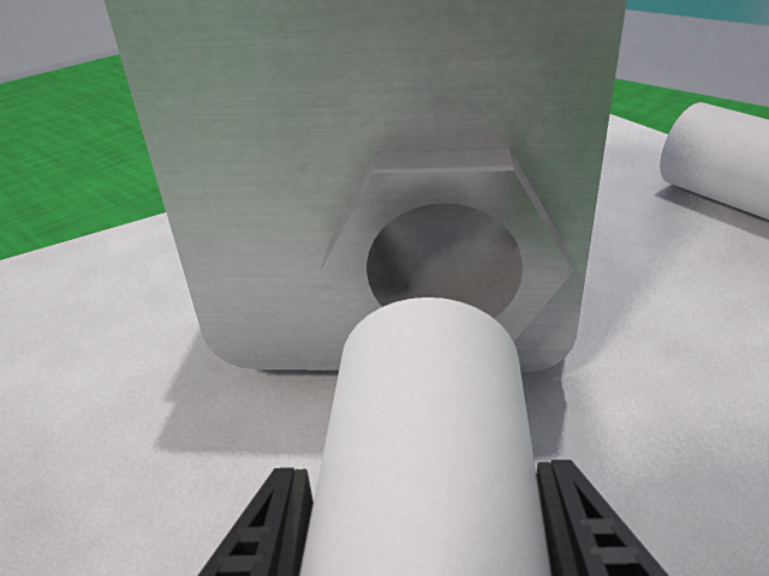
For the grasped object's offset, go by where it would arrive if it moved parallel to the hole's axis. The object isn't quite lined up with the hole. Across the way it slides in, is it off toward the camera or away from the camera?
away

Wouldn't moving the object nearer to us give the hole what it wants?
Yes

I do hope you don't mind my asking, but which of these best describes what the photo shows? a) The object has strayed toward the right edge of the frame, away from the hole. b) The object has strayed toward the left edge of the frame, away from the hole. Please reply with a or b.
b

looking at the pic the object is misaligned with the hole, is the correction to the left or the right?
to the right
